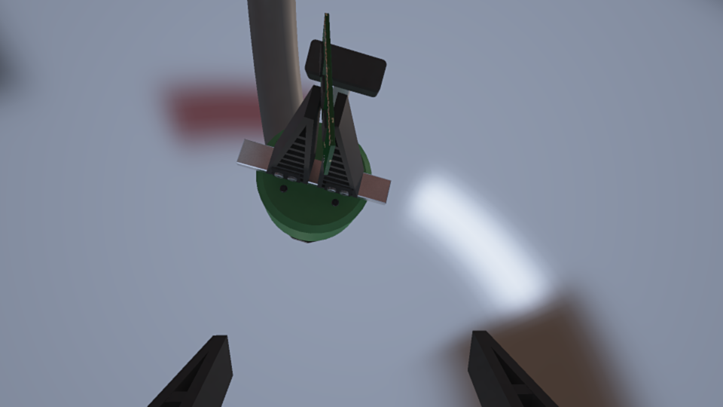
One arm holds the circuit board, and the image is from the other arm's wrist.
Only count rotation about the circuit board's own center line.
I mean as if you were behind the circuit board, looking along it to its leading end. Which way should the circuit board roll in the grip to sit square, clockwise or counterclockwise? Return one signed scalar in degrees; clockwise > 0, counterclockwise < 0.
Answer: -17
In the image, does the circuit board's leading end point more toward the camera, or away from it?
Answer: Toward
